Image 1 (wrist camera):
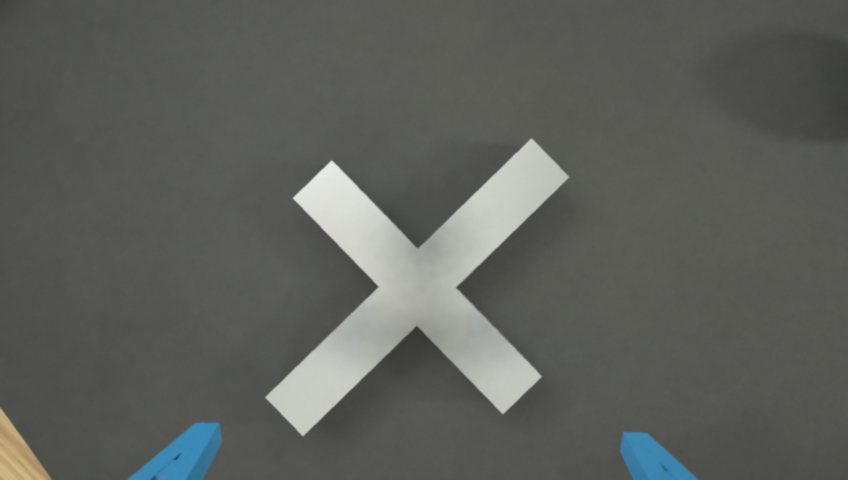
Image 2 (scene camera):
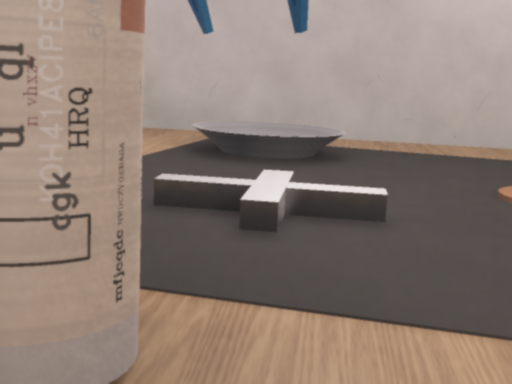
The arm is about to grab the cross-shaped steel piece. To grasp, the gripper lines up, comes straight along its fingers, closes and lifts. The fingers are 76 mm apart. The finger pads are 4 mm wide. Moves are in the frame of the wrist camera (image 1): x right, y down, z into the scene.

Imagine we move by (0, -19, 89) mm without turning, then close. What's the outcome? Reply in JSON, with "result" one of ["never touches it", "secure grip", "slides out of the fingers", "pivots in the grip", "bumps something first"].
{"result": "secure grip"}

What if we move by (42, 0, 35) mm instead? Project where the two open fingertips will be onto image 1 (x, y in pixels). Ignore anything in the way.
(436, 380) and (730, 387)

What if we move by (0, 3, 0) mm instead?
(220, 448) and (621, 457)
